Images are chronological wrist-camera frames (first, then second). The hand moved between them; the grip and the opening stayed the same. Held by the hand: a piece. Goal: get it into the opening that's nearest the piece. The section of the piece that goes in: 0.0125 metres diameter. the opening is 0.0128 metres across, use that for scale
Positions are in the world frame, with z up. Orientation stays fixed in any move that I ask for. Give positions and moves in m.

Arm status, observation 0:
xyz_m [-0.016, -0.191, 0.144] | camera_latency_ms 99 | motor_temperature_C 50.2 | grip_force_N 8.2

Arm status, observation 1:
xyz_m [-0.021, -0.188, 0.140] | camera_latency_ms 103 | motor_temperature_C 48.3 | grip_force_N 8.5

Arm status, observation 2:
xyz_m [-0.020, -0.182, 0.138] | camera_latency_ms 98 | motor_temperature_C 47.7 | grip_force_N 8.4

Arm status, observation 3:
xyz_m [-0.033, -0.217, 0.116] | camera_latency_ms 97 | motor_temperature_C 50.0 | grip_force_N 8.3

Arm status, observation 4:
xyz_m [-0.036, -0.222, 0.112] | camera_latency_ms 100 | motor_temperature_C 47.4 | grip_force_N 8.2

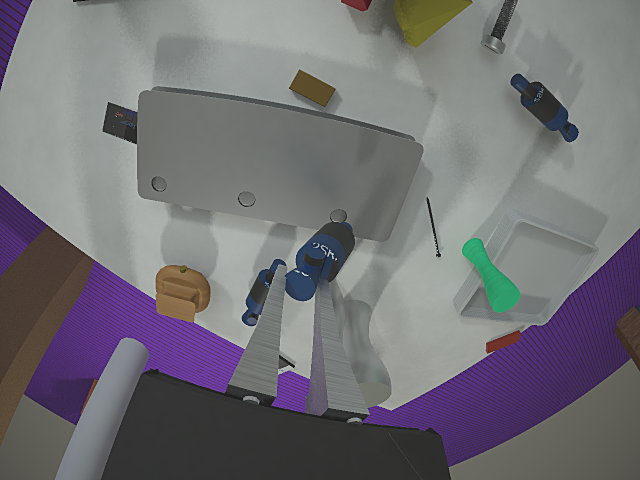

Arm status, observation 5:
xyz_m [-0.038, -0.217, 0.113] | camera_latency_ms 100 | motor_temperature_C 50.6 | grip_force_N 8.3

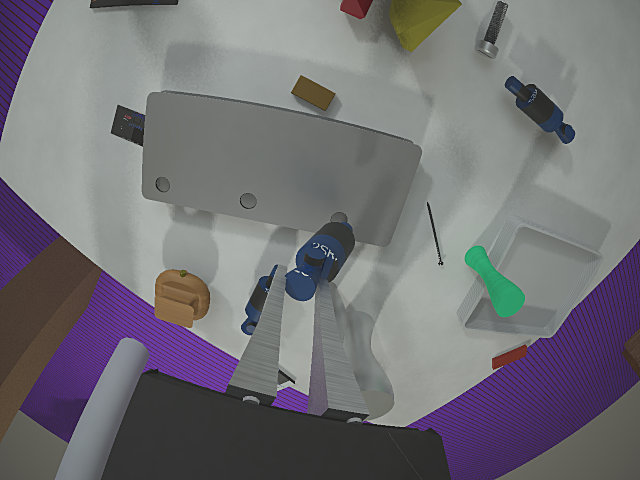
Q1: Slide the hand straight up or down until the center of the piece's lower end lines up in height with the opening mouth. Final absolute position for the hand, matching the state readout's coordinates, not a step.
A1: [-0.038, -0.217, 0.086]
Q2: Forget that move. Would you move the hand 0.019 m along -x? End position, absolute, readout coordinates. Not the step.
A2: [-0.057, -0.217, 0.113]
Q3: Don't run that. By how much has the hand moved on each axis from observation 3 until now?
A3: [-0.005, 0.000, -0.003]
